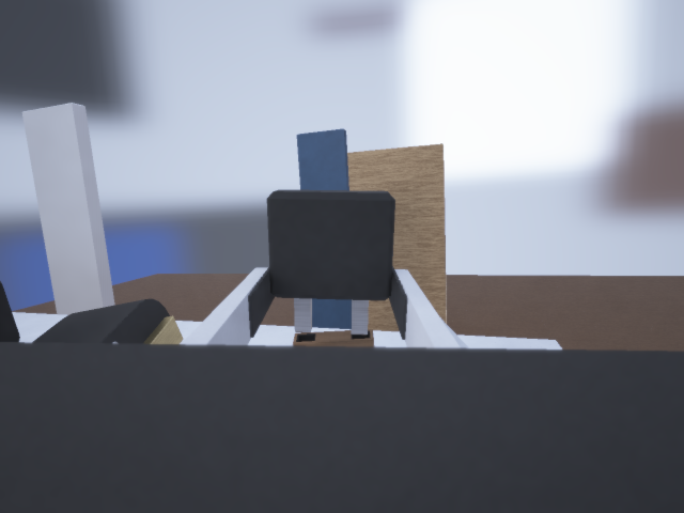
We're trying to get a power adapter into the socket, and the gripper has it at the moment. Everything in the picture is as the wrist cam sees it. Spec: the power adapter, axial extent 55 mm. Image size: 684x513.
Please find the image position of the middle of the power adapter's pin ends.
x=331, y=331
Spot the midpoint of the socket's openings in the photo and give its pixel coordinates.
x=333, y=336
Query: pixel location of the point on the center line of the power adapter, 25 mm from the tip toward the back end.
x=331, y=270
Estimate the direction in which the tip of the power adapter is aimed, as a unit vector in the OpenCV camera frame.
[-0.01, 0.97, 0.25]
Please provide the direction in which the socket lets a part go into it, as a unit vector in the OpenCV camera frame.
[0.06, 0.92, 0.38]
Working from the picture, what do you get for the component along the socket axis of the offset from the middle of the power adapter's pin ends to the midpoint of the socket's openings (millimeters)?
4
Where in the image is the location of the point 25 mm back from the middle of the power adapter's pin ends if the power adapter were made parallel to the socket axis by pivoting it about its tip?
x=326, y=274
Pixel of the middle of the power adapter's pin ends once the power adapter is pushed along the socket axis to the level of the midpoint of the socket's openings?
x=332, y=339
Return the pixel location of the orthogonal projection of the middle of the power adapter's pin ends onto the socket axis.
x=332, y=328
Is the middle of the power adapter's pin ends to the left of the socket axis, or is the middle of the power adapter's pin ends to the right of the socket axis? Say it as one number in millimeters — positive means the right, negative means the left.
-1
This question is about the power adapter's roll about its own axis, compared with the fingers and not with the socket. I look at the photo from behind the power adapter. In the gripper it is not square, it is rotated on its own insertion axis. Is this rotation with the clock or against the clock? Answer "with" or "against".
with
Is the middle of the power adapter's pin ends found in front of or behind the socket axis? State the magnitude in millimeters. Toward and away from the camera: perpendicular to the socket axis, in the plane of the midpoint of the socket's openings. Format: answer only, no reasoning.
2 mm in front
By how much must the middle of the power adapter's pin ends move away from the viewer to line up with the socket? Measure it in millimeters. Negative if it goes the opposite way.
2
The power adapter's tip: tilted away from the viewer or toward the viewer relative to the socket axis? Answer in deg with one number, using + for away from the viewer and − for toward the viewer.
-8
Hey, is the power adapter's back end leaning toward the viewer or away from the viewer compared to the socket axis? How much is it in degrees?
8 deg away
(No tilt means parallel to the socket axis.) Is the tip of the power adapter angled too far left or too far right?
Too far left
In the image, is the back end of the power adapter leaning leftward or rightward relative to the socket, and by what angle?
Rightward, 5°
